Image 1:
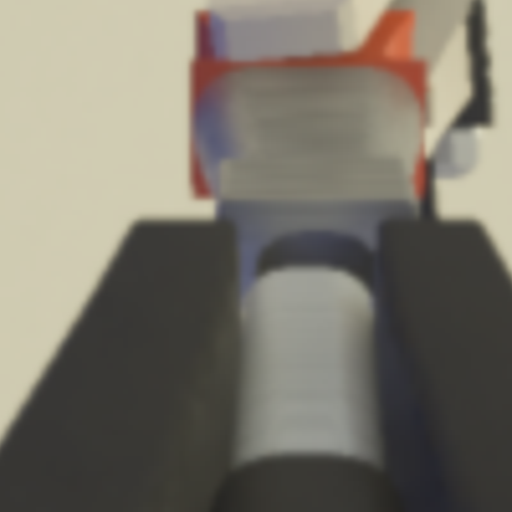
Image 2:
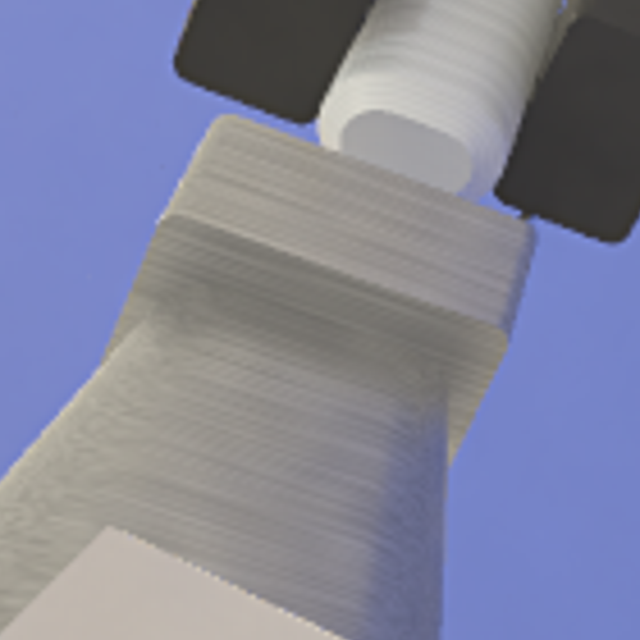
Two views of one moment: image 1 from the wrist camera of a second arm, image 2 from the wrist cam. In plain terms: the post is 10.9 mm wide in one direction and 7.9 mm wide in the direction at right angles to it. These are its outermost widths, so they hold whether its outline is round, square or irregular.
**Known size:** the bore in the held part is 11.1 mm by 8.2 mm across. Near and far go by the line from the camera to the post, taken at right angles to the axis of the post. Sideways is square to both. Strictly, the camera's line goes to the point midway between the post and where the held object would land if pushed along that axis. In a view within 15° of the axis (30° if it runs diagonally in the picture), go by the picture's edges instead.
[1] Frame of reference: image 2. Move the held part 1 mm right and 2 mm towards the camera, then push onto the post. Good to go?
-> Yes. It's already straight, so go ahead.
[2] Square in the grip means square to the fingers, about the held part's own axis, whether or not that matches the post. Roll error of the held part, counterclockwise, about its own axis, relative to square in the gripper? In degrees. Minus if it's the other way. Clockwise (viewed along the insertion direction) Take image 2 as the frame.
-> 7
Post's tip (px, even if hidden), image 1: (307, 305)
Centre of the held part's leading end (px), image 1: (316, 274)
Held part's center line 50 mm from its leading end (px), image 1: (305, 103)
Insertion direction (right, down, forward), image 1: [0.00, 0.35, -0.94]
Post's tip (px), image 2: (406, 154)
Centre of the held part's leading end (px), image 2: (337, 272)
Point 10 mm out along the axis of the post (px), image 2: (366, 248)
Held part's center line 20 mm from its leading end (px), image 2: (244, 505)
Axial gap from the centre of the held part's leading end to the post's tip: 11 mm
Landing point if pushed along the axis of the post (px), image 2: (382, 170)
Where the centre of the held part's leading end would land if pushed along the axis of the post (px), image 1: (317, 322)
